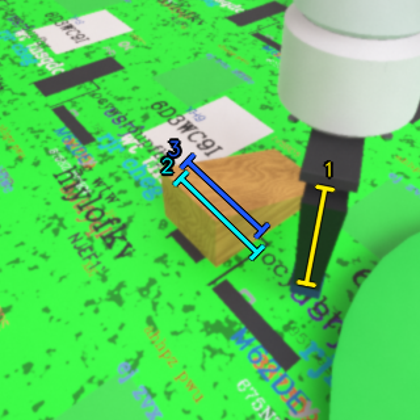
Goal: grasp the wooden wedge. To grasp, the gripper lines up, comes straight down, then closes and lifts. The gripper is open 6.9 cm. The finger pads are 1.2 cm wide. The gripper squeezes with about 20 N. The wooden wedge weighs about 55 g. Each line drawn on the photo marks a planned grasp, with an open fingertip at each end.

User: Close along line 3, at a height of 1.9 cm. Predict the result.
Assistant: It's held firmly, and lifts cleanly.
